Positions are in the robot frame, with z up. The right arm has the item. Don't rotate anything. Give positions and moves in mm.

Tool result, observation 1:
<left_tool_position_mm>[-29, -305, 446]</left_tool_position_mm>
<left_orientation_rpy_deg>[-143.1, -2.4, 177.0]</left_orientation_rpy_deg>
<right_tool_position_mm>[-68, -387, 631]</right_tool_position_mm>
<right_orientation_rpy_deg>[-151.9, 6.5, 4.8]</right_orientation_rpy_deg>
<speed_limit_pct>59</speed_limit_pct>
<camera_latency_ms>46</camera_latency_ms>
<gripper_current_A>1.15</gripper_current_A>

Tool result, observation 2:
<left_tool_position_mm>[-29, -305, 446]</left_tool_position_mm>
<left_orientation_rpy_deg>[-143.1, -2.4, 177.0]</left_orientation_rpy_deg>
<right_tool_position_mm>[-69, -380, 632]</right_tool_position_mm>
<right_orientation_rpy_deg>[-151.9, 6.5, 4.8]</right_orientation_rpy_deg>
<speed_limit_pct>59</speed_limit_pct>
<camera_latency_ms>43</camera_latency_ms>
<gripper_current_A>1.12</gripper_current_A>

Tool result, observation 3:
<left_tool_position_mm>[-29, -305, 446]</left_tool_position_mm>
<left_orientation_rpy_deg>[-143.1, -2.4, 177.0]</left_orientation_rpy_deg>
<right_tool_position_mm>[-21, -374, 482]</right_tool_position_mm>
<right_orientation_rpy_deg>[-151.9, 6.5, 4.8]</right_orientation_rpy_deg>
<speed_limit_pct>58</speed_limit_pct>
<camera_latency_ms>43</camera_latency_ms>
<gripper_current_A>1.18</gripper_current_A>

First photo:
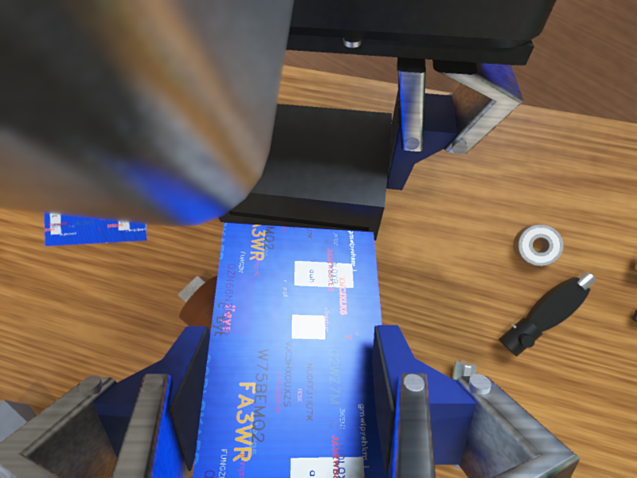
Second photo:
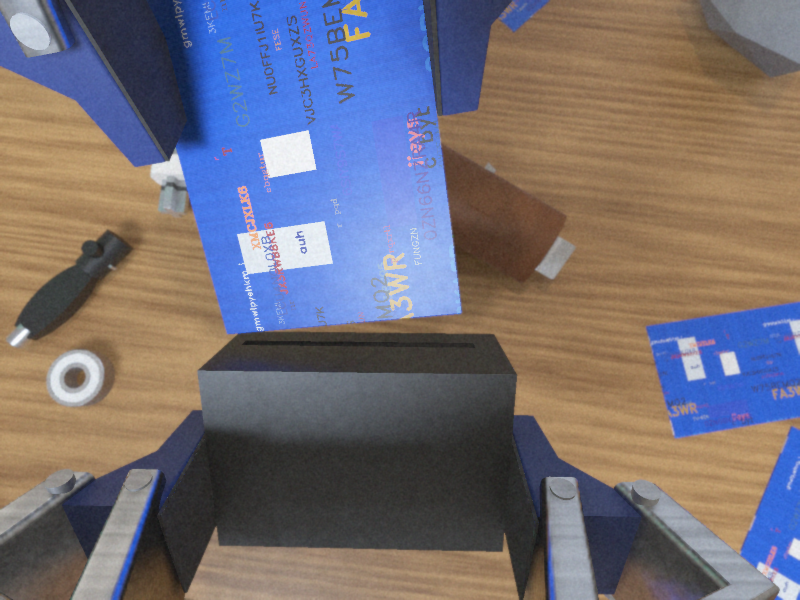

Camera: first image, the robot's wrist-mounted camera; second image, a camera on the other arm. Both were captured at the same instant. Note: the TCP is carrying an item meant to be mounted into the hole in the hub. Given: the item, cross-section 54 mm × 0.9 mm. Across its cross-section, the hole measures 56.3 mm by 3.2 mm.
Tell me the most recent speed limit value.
58%

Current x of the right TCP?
-21
